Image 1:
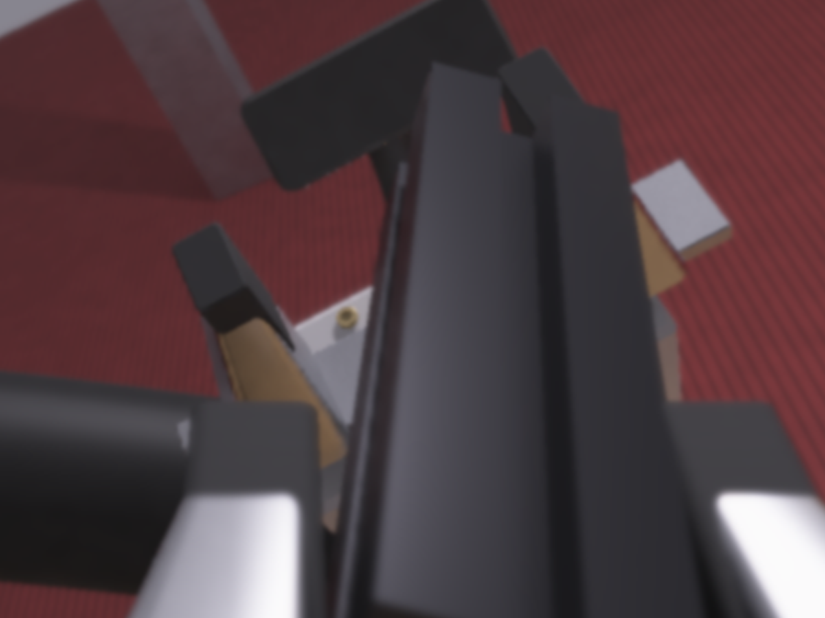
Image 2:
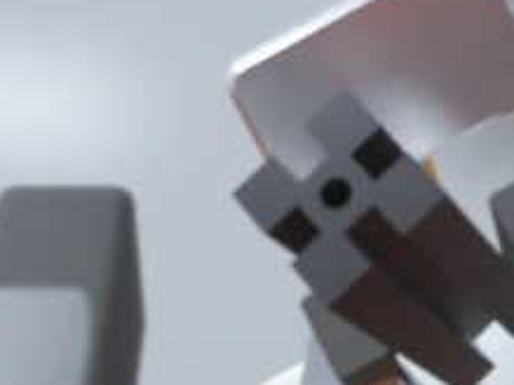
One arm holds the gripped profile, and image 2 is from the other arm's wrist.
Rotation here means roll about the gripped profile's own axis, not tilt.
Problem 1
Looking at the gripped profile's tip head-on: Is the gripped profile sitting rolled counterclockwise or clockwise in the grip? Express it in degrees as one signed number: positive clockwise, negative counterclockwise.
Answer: -12
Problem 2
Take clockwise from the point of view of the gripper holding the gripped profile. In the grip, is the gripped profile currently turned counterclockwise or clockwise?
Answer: Clockwise
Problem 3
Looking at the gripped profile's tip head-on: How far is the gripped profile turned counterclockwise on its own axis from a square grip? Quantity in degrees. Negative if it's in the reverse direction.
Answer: 12
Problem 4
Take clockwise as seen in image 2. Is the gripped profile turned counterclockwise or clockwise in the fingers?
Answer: Counterclockwise
